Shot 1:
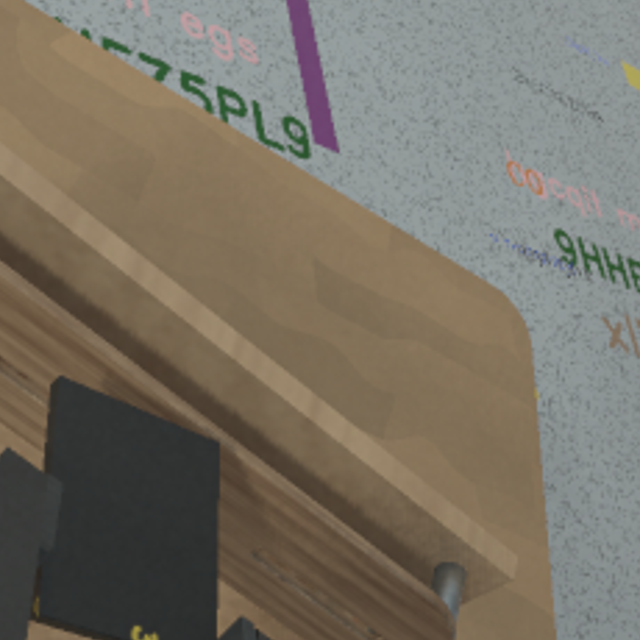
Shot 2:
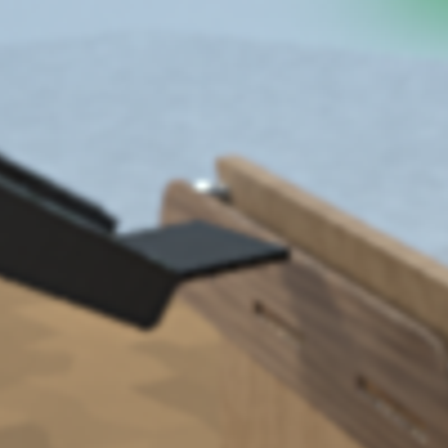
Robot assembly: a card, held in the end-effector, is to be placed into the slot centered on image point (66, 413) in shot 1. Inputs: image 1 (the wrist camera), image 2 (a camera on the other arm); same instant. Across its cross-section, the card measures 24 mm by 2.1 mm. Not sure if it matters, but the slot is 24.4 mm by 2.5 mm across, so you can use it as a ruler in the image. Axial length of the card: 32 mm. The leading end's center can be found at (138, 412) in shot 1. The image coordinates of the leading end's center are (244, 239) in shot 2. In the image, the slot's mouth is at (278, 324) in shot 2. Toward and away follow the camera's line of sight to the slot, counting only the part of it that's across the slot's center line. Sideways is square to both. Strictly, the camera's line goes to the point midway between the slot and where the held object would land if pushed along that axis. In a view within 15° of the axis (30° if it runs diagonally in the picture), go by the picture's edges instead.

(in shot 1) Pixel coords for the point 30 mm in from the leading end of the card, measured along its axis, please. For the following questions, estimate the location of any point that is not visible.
(127, 630)
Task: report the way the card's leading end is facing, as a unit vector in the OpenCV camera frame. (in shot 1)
[0.03, -0.89, 0.46]
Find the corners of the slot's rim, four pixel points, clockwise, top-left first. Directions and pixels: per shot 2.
(253, 299), (304, 336), (304, 350), (254, 312)
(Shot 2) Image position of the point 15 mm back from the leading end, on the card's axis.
(169, 253)
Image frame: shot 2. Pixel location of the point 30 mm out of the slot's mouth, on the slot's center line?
(105, 345)
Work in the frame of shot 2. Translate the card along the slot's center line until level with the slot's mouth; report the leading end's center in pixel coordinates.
(286, 234)
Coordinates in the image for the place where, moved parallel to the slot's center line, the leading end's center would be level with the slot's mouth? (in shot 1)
(156, 374)
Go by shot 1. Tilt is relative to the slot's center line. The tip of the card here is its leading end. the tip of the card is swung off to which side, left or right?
left
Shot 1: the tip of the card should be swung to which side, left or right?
right
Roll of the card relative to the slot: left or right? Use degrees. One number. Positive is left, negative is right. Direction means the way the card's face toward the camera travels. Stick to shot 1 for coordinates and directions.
-1.5
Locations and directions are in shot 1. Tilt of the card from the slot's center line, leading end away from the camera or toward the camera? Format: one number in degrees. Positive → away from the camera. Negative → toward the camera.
-4.3
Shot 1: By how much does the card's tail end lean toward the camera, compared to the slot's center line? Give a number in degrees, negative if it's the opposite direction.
-4.3
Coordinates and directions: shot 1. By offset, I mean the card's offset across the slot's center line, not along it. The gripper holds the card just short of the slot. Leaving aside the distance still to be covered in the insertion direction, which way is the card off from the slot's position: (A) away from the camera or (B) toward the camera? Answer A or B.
B
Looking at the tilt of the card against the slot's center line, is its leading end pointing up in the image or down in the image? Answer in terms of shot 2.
Up
